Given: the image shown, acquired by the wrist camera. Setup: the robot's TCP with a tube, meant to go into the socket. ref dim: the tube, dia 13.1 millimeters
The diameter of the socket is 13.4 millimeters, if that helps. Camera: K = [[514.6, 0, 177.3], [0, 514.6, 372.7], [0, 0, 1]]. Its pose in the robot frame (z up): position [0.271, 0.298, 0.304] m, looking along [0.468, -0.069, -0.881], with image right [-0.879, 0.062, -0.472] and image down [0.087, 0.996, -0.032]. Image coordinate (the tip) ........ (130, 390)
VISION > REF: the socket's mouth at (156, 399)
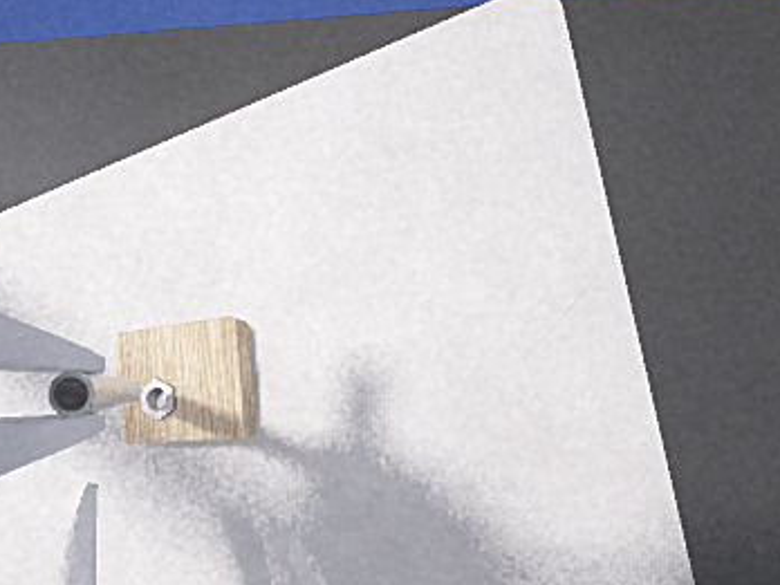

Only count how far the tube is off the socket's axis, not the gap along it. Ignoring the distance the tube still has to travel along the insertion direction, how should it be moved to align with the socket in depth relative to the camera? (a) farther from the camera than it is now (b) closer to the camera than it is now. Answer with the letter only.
a

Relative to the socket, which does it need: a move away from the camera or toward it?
away

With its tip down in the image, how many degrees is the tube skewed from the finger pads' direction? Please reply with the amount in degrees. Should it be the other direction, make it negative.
-0.7

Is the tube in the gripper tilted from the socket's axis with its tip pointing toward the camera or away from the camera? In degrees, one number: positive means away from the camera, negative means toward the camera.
26.7

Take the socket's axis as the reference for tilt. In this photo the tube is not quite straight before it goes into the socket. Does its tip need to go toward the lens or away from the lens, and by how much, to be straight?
Toward the lens, 26.7°

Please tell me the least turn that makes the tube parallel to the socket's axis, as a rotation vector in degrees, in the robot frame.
[2, 27, 0]

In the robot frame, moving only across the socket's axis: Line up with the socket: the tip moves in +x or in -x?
+x

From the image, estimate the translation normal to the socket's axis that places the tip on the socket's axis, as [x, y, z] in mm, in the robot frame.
[3.8, 4.9, 0.0]

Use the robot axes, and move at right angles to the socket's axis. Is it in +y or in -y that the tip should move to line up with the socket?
+y
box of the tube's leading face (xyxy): [118, 378, 142, 402]
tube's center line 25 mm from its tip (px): (124, 390)
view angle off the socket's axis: 30.6°
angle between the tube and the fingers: 25.0°

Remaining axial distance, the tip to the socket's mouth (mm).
Can't tell exactly at this size: roughly 18 to 50 mm. A closer look would settle it.
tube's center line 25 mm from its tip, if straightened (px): (102, 390)
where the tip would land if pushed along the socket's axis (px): (161, 390)
